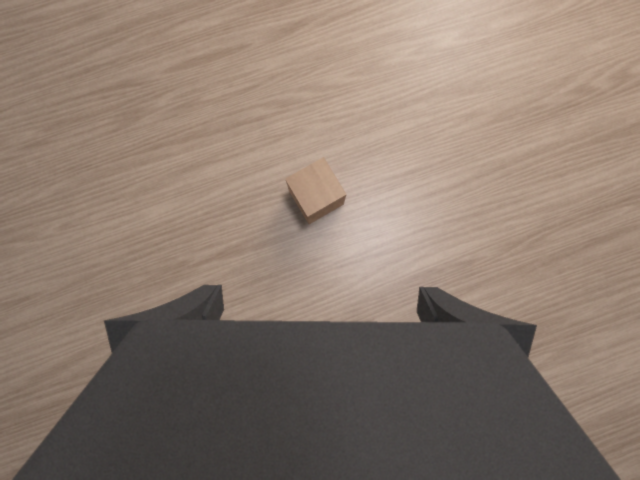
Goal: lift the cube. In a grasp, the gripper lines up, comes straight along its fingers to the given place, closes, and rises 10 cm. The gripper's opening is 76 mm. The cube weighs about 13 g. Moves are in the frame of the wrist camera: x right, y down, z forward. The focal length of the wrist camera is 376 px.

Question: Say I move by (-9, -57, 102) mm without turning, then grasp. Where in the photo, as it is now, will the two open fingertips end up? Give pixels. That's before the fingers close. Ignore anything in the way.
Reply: (248, 187) and (363, 188)

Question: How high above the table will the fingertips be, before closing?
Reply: 13 mm

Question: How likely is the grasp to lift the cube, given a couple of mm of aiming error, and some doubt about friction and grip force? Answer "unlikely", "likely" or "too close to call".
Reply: likely

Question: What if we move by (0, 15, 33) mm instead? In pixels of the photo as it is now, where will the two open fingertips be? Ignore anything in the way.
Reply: (240, 317) and (399, 319)

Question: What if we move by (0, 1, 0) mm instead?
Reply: (223, 298) and (417, 300)

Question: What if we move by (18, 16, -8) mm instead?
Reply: (266, 342) and (472, 345)

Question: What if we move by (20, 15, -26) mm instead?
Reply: (265, 355) and (501, 357)

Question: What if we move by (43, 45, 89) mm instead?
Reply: (328, 347) and (449, 348)

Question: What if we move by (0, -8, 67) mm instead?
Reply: (253, 265) and (387, 266)

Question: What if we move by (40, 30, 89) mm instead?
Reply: (322, 322) and (443, 324)
